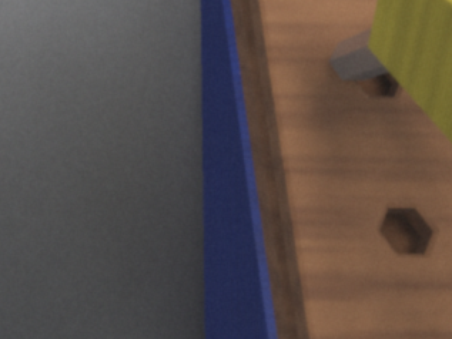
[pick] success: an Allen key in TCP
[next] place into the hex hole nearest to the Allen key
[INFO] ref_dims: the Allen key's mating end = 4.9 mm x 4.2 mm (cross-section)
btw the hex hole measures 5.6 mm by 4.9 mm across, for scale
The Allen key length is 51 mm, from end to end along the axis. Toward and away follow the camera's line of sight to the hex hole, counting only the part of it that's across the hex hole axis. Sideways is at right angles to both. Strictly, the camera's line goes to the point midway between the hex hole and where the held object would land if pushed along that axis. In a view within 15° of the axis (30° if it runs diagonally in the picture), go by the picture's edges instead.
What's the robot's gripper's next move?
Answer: Tilt the Allen key's tail end 7° up in the image and 7° away from the camera, pivoting on its tip. Move the Allen key 2.8 mm down in the image and 1.8 mm away from the camera. Then guide it straight in.
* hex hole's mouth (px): [379, 73]
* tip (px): [350, 61]
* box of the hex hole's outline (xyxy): [354, 52, 403, 95]
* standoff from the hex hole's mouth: 0.5 mm
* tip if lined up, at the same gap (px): [380, 72]
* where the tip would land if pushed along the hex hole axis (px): [348, 63]
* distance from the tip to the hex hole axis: 3.4 mm
